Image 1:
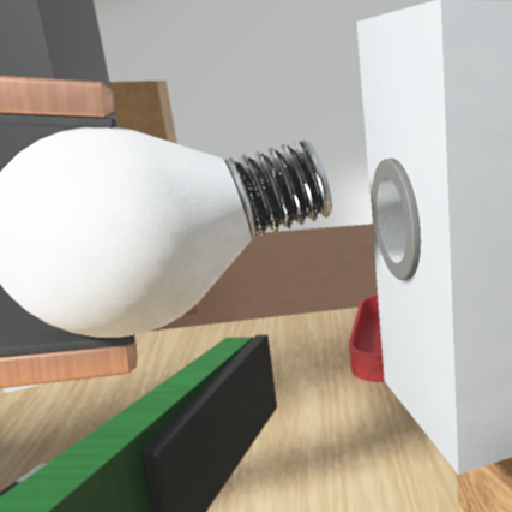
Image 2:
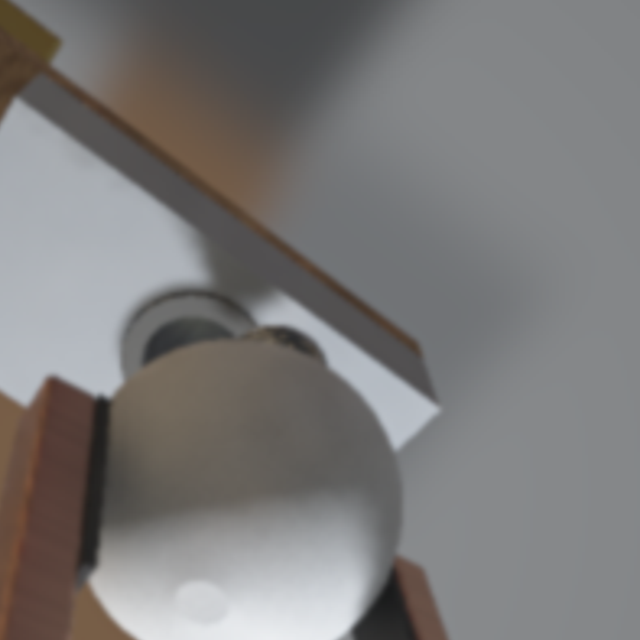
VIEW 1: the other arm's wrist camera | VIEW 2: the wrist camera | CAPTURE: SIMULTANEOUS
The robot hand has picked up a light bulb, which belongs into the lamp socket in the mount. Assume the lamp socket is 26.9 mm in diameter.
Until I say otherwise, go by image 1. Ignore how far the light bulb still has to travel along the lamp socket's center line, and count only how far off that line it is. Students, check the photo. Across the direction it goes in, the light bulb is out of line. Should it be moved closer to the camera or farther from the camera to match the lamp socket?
Closer

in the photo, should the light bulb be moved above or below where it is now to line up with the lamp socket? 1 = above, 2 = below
2

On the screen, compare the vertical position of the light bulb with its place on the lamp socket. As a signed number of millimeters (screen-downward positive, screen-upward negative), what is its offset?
-15.7 mm

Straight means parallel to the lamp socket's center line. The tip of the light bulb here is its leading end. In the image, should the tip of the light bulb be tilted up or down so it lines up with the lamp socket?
down

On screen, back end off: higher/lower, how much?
Lower, 10°
